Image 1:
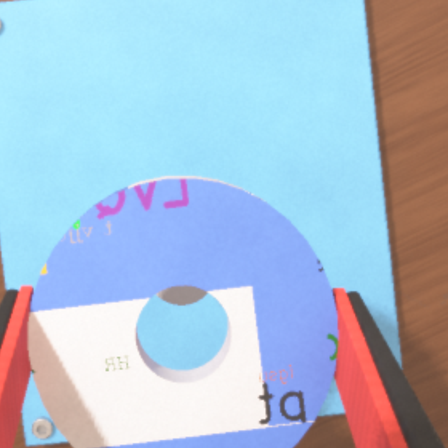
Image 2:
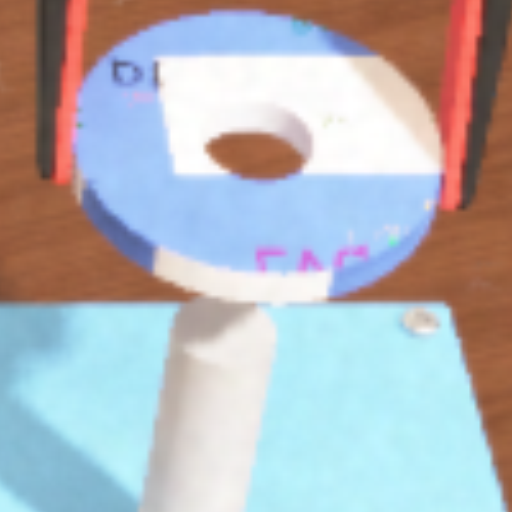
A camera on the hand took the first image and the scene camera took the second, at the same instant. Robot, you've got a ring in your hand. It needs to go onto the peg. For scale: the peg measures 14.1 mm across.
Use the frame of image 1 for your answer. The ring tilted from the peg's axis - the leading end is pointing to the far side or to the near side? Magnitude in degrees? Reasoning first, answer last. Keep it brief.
If it were straight, the ring would be seen about 21° from end-on
It's seen about 16° from end-on
Its rear end leans 21 - 16 = 5° to the near side, so its leading end points to the far side
Answer: Far side, 5 degrees

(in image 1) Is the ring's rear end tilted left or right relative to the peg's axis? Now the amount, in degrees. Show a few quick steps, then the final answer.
Leading end at (182, 323)
10 mm back along its center line: (184, 343)
If it were straight, that would be at (182, 349)
The difference has a component of 1.8 px right
At about 6.8 px/mm, that's 1.8 / 6.8 = 0.3 mm
Its rear end leans asin(0.3 / 10) = 2° that way, so its leading end points left
Answer: Right, 2 degrees

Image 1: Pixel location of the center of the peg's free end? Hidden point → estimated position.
(181, 271)

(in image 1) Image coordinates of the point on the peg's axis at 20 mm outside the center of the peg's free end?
(181, 306)

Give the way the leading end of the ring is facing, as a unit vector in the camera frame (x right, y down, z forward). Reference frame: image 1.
[0.00, 0.05, 1.00]

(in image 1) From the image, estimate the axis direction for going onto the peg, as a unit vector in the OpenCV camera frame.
[0.02, -0.05, 1.00]

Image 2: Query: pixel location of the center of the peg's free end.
(224, 330)

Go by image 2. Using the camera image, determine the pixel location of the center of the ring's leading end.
(252, 170)

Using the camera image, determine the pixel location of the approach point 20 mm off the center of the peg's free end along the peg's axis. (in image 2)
(245, 214)

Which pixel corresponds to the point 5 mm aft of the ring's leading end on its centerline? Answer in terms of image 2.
(257, 142)

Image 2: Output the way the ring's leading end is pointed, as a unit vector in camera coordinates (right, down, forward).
[-0.09, 0.71, 0.70]

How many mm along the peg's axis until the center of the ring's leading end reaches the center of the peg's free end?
27.4 mm

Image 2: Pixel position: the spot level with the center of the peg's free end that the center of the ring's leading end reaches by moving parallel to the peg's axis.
(223, 329)

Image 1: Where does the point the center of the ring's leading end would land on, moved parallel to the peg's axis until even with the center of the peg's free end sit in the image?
(181, 271)
